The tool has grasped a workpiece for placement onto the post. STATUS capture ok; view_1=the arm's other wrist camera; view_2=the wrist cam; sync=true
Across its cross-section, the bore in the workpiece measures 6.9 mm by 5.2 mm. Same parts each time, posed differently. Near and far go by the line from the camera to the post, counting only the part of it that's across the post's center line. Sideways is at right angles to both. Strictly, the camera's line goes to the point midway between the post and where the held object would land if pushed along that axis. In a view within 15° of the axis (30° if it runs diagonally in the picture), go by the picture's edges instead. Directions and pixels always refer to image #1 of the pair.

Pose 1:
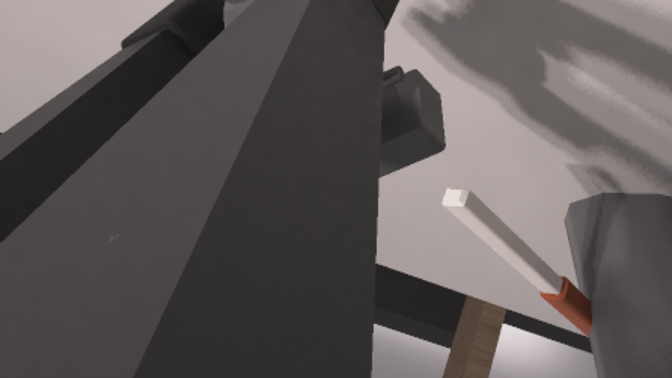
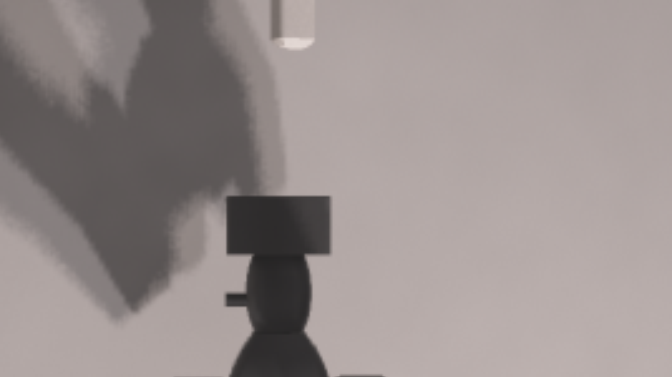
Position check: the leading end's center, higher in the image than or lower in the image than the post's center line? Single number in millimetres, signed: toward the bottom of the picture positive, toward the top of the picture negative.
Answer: -2.6

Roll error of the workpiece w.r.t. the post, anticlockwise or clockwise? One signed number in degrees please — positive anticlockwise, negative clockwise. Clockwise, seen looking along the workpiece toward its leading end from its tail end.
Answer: 26.1

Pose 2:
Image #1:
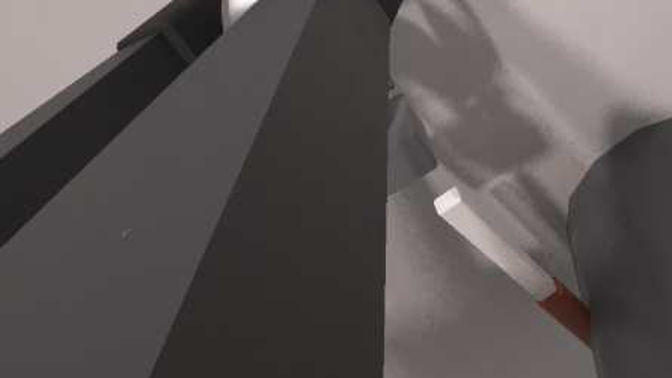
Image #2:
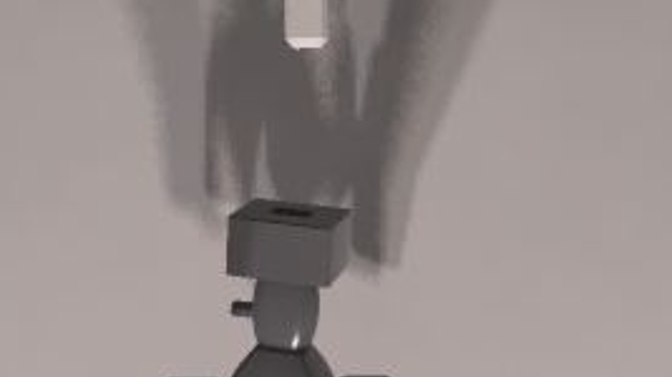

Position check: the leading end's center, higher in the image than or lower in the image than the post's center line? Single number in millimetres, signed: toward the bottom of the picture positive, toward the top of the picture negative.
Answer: 2.2

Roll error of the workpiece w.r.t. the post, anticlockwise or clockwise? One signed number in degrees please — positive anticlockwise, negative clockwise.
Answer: 0.1

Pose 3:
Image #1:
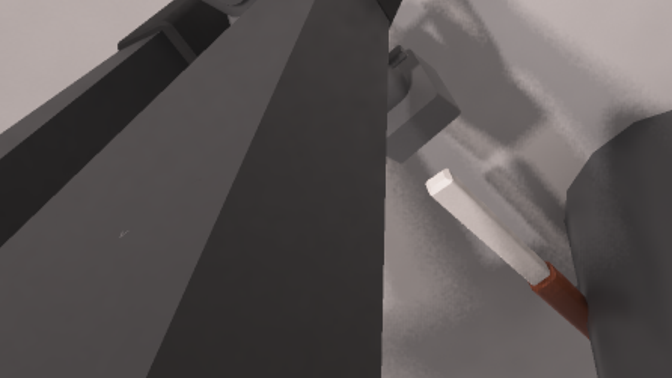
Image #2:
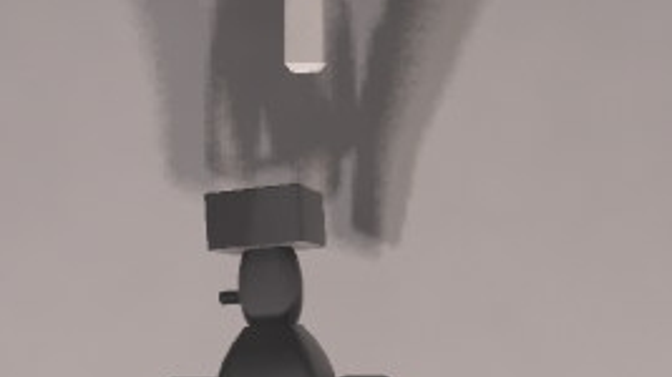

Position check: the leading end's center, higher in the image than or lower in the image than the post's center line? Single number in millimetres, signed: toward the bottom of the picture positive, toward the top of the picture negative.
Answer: -7.4

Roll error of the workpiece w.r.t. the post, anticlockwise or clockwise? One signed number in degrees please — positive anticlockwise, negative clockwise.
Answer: 2.8

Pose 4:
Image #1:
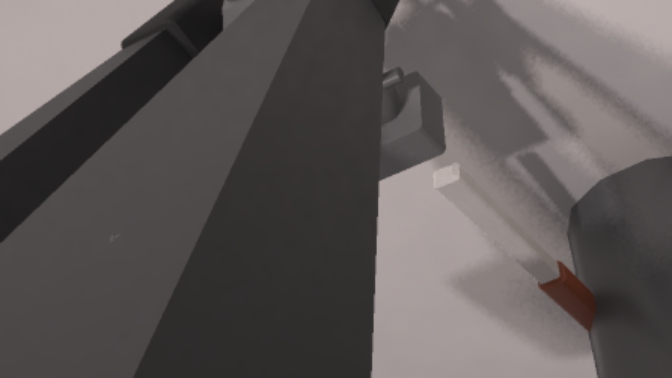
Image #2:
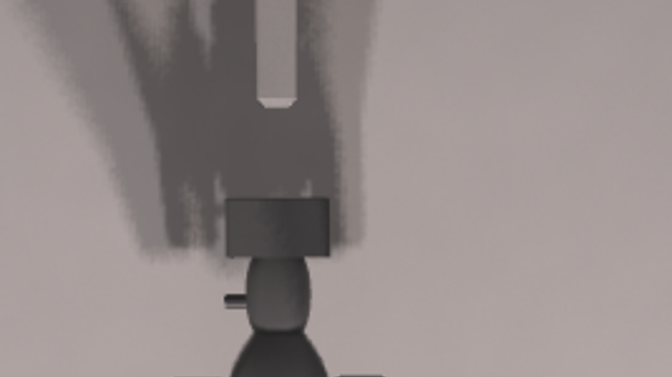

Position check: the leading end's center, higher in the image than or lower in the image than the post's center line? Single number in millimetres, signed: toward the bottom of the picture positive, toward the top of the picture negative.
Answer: 0.0

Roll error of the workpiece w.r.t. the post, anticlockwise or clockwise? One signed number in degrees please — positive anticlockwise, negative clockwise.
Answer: 0.0

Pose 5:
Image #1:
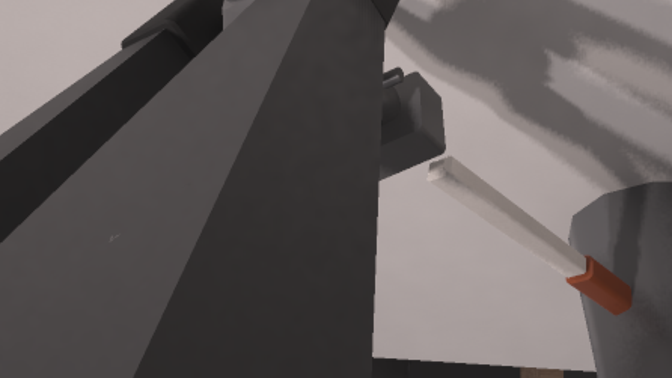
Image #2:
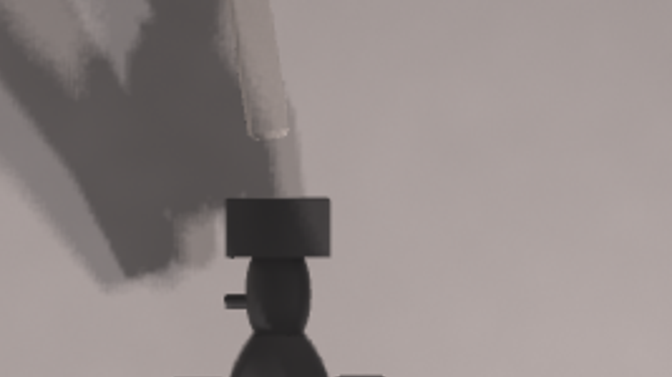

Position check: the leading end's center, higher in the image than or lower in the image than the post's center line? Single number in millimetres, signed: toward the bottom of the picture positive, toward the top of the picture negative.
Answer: -1.1

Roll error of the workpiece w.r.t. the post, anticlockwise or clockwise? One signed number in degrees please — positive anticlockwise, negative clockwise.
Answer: 10.4
